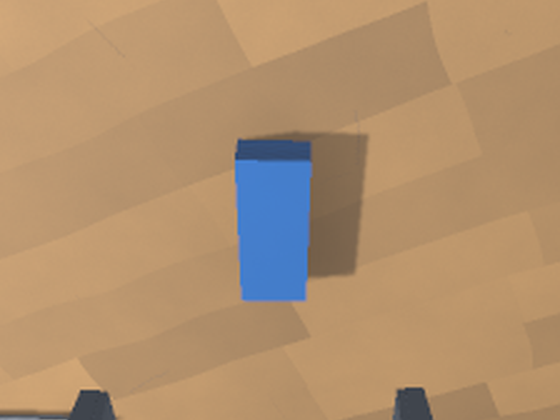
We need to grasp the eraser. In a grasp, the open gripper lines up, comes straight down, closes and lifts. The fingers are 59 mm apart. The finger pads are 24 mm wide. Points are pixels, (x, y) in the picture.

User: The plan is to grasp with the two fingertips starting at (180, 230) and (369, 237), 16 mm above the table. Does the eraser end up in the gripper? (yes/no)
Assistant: no
